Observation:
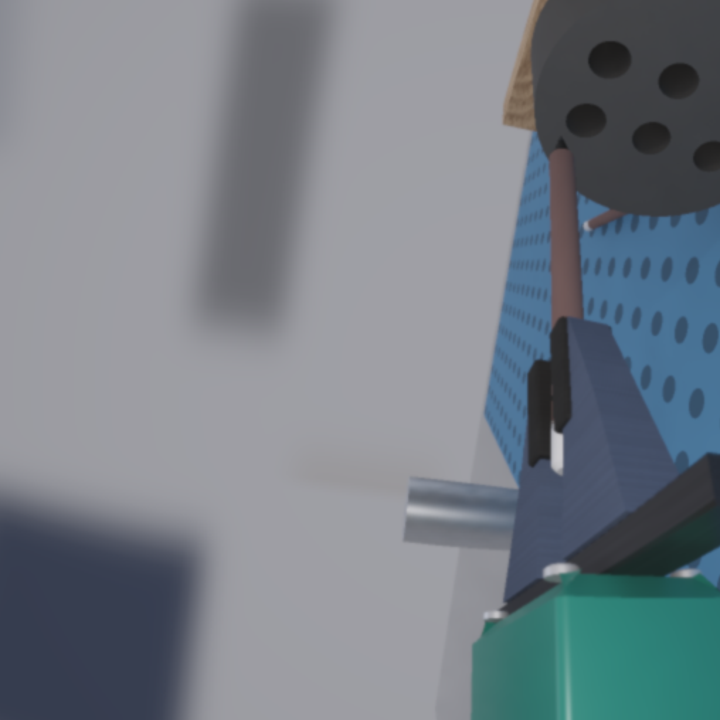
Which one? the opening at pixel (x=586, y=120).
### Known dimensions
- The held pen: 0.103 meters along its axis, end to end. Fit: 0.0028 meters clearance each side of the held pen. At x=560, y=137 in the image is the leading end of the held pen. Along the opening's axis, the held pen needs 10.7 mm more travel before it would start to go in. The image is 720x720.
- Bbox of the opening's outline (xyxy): [565, 103, 606, 137]
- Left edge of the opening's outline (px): x=566, y=123
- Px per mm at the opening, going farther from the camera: 2.7
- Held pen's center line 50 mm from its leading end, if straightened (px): x=573, y=250
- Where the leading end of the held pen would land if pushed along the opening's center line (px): x=558, y=119

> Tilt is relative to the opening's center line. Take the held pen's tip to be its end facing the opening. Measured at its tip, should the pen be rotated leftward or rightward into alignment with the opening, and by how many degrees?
Leftward, 2°

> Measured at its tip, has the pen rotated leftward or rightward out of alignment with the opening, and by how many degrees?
Rightward, 2°

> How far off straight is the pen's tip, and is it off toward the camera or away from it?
3°, toward the camera

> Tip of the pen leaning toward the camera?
Yes

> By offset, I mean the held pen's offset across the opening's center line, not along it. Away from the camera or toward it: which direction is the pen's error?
Toward the camera.
